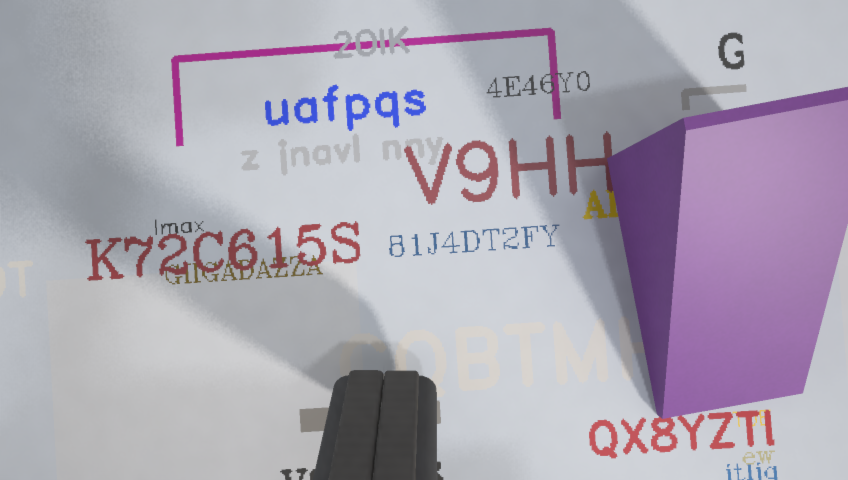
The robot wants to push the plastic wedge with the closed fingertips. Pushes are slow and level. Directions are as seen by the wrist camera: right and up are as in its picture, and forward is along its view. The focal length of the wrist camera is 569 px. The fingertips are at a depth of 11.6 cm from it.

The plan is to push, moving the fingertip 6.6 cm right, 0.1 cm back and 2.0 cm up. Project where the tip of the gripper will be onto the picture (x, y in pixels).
[710, 300]

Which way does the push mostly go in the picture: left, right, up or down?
right

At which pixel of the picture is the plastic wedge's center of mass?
[723, 235]

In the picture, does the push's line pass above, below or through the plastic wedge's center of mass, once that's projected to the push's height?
Below it

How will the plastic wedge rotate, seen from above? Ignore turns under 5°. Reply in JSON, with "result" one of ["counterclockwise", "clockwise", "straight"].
{"result": "counterclockwise"}
